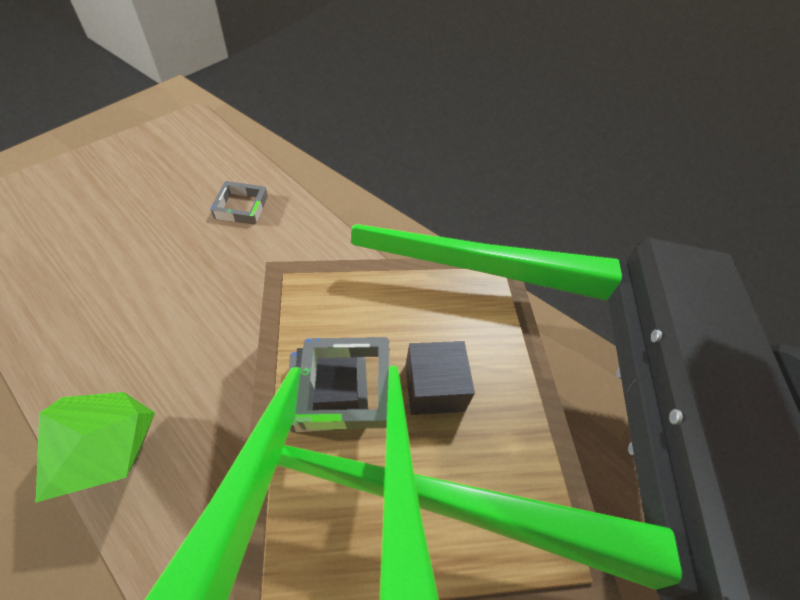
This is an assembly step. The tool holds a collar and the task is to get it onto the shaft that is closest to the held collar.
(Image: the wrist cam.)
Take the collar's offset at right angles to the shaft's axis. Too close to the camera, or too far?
Too close.
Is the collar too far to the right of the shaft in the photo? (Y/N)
Y
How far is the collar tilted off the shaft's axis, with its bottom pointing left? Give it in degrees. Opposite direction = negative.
-5
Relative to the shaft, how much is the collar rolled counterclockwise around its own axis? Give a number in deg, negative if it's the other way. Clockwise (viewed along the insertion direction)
-4
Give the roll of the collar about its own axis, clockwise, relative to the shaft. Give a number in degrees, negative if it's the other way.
4
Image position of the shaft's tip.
(326, 373)
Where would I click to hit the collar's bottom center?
(347, 386)
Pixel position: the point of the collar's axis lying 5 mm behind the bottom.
(345, 381)
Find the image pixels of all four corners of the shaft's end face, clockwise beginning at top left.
(296, 348), (355, 345), (357, 399), (294, 403)
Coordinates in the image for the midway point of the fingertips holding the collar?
(345, 378)
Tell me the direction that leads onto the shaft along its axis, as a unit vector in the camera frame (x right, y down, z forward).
[-0.07, 0.57, 0.82]
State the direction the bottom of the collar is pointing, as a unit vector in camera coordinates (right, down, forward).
[0.01, 0.55, 0.83]
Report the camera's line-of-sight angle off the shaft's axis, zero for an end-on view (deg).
26
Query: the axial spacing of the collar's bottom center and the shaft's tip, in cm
0.56
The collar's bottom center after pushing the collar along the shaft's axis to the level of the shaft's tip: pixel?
(347, 393)
